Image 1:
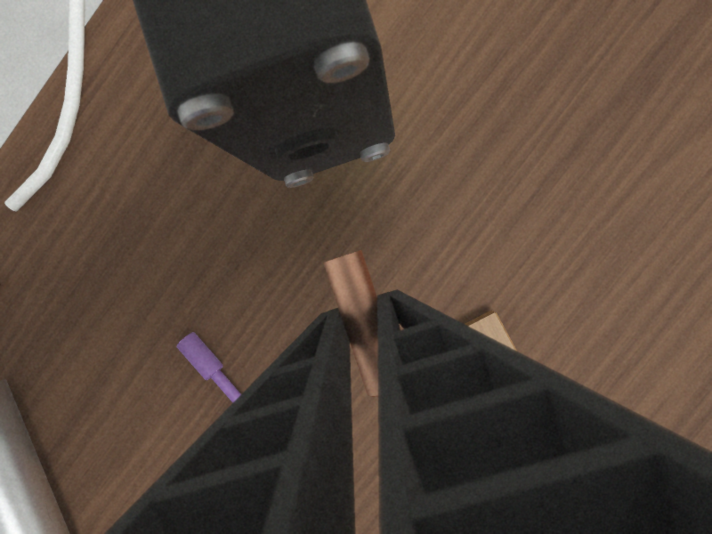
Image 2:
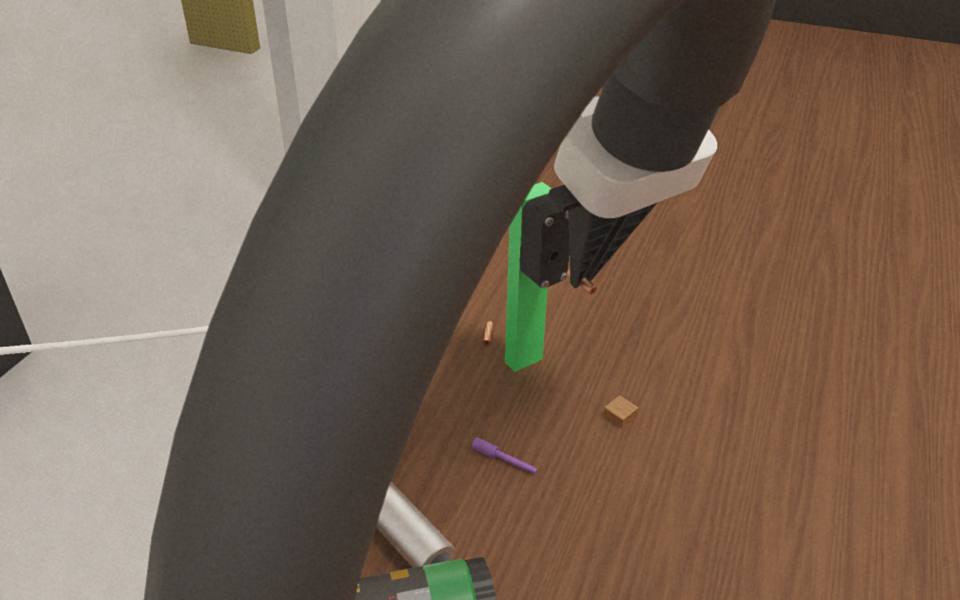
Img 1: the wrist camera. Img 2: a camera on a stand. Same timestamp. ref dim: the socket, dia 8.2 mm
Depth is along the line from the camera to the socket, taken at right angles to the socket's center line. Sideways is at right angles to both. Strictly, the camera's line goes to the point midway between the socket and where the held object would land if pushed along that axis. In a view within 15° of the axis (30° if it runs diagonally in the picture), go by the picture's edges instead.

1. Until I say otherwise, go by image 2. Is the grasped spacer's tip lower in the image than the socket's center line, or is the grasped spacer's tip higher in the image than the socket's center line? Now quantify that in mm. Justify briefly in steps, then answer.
Tip at x=570, y=271, socket at x=554, y=255
Gap along the axis ≈ 20.4 mm
Pushed straight in, it lands at x=554, y=258
Its miss has a component of 2.2 px down in the image
Scale that way ≈ 1.29 px/mm
Offset = 2.2 / 1.29 = 1.7 mm
Answer: Lower, 1.7 mm

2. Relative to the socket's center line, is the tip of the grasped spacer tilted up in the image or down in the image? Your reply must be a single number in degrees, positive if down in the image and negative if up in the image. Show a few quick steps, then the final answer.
Tip at x=570, y=271
20 mm back along its center line: x=587, y=285
If it were straight, that would be at x=587, y=284
The difference has a component of 1.0 px down in the image
At about 1.34 px/mm, that's 1.0 / 1.34 = 0.7 mm
Its rear end leans asin(0.7 / 20) = 2° that way, so its tip points up in the image
Answer: -2

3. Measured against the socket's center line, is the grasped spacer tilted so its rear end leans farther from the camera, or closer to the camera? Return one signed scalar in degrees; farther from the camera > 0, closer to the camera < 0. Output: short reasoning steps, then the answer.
Tip at x=570, y=271
20 mm back along its center line: x=587, y=285
If it were straight, that would be at x=587, y=284
The difference has a component of 0.8 px farther from the camera
At about 0.79 px/mm, that's 0.8 / 0.79 = 1.0 mm
Its rear end leans asin(1.0 / 20) = 3° that way, so its tip points closer to the camera
Answer: 3

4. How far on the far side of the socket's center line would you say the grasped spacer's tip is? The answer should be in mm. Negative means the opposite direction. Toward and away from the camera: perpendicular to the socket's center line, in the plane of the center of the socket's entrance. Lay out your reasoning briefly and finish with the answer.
Image 2: tip at x=570, y=271, socket at x=554, y=255
Image 1: tip at x=342, y=256, socket at x=309, y=151
Let g be the gap along the axis, d the offset away from image 2's camera, and s the offset downward in image 2
s ≈ 1.7 mm
In image 2 it looks 16.8 mm out along the axis: 0.78 g + 0.63 d = 16.8
In image 1 it looks 0.0 mm across the axis (right is positive): 0.76 d - 0.65 s = 0.0
Solving: g = 20.4 mm, d = 1.5 mm
Answer: 1.5
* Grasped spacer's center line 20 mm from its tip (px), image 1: x=375, y=355
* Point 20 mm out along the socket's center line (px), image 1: x=341, y=253
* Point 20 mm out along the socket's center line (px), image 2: x=571, y=268
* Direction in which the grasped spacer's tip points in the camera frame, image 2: [-0.56, -0.56, 0.61]
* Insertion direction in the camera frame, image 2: [-0.56, -0.51, 0.65]
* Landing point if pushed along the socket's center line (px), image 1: x=309, y=154
